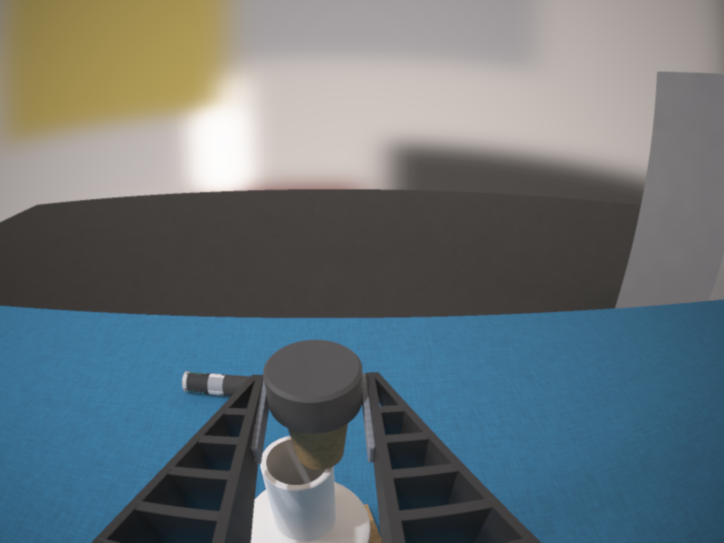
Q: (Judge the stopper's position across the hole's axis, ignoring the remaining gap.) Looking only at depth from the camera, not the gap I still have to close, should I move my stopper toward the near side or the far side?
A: Toward the near side.

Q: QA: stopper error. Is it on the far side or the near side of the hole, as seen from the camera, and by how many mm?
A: Far side, 1.2 mm

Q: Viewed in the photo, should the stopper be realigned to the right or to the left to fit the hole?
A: Left

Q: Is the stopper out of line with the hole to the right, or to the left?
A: right
